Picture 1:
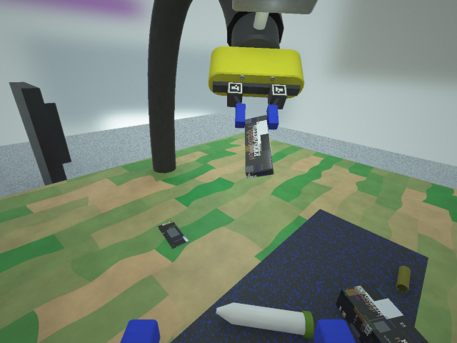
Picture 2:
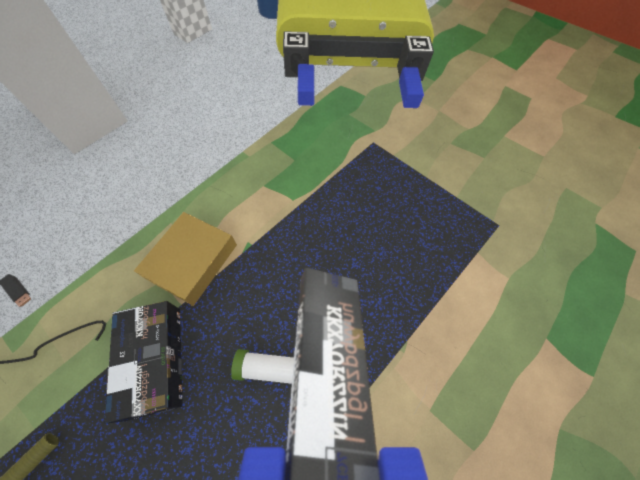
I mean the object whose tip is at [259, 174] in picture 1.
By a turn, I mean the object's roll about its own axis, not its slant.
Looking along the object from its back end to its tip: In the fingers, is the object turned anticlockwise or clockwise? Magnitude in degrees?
18 degrees clockwise
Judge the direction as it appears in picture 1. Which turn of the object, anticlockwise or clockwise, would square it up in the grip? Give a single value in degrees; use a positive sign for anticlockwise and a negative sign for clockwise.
-18
